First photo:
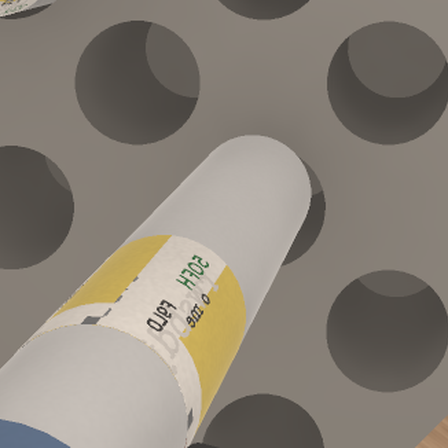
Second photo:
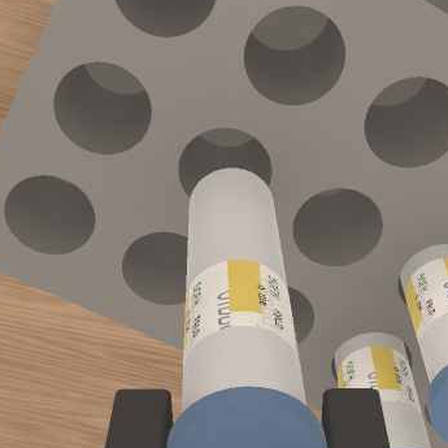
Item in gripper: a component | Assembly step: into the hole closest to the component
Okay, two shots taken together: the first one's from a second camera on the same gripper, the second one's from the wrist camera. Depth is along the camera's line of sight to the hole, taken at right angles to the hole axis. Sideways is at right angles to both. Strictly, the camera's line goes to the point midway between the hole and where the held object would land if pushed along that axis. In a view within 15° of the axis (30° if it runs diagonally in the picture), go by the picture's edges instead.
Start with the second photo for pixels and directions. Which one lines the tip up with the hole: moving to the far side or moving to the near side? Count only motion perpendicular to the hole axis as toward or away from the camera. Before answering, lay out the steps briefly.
The second photo: tip at (231, 205), hole at (225, 171)
The first photo: tip at (254, 190), hole at (263, 207)
Let g be the gap along the axis, d the offset away from the second photo's camera, and s the offset to the right in the second photo
s ≈ 2.1 mm
In the second photo it looks 9.3 mm out along the axis: 0.44 g + 0.9 d - 0.01 s = 9.3
In the first photo it looks -2.1 mm out along the axis: 0.37 g - 0.91 d + 0.18 s = -2.1
Solving: g = 8.5 mm, d = 6.2 mm
Answer: Near side

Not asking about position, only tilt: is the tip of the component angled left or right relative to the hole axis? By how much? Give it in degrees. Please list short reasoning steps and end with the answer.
Tip at (231, 205)
50 mm back along its center line: (237, 301)
If it were straight, that would be at (228, 309)
The difference has a component of 8.5 px right
At about 4.38 px/mm, that's 8.5 / 4.38 = 1.9 mm
Its back end leans asin(1.9 / 50) = 2° that way, so its tip points left
Answer: 2° left

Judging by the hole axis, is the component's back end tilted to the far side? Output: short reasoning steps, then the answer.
If it were straight, the component would be seen about 28° from end-on
It's seen about 26° from end-on
Its back end leans 28 - 26 = 2° to the near side, so its tip points to the far side
Answer: No

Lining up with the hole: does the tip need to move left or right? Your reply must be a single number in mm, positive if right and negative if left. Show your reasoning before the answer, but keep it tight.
Tip at (231, 205), hole at (225, 171)
Gap along the axis ≈ 8.5 mm
Pushed straight in, it lands at (231, 191)
Its miss has a component of 7.3 px right
Scale that way ≈ 3.5 px/mm
Offset = 7.3 / 3.5 = 2.1 mm
Answer: -2.1
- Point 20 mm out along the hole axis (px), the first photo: (243, 243)
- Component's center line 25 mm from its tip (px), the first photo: (219, 240)
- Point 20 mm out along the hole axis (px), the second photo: (223, 205)
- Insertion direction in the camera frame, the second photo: [0.01, -0.55, 0.84]
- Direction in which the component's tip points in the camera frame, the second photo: [-0.03, -0.51, 0.86]
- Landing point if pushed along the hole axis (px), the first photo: (263, 177)

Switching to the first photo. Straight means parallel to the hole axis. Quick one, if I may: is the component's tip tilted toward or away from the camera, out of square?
Toward

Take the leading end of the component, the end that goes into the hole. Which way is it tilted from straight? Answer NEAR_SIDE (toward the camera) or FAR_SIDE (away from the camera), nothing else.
NEAR_SIDE
